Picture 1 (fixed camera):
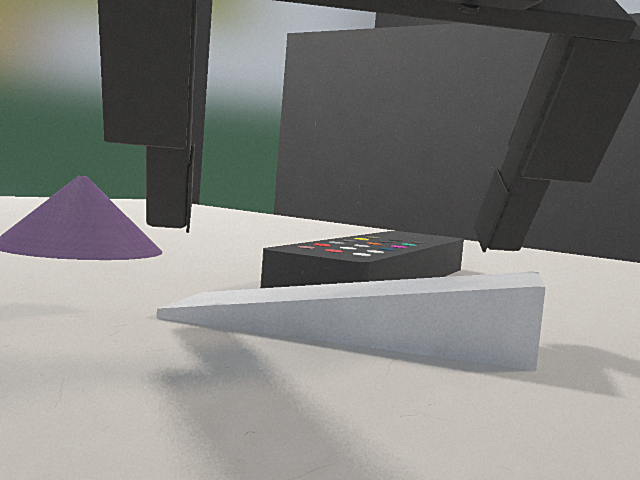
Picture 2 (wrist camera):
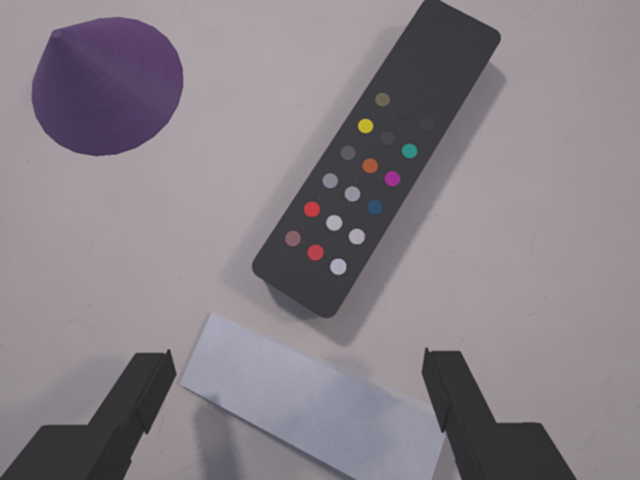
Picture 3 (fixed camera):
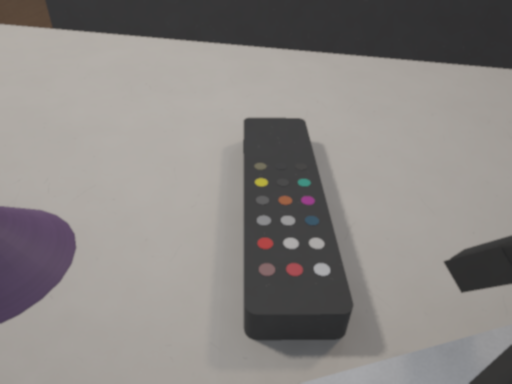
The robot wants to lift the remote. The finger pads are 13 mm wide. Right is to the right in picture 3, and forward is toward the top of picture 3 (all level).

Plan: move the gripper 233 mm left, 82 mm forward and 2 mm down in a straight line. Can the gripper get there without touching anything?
Yes.
